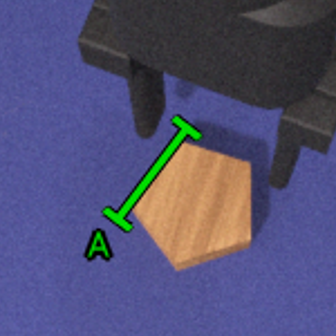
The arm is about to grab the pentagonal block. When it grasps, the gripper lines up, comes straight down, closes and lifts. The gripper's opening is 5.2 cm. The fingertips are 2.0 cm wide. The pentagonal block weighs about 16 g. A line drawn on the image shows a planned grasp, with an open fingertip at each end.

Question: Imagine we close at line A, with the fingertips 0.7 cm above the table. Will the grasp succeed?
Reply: Yes
